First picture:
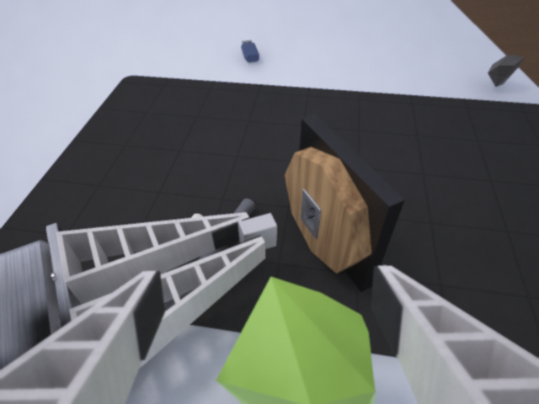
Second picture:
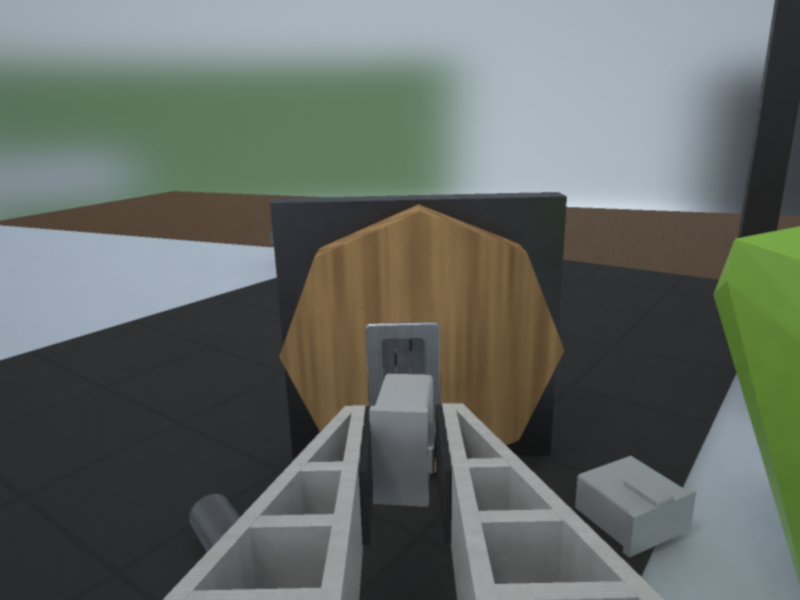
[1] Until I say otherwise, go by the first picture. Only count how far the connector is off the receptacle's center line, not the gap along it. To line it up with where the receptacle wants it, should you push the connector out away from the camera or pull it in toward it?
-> Push out
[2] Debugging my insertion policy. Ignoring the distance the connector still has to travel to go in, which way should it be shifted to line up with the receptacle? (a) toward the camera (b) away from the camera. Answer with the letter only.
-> b
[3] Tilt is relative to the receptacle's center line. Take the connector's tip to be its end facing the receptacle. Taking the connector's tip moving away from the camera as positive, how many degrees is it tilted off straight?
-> -3°
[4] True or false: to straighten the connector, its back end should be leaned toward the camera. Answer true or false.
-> true
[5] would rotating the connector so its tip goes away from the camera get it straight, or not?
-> yes
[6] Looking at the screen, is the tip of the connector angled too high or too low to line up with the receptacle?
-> Too low
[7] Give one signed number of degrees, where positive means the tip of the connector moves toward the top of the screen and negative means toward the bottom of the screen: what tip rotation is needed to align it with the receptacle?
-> 6
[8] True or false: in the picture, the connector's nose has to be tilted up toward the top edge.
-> True
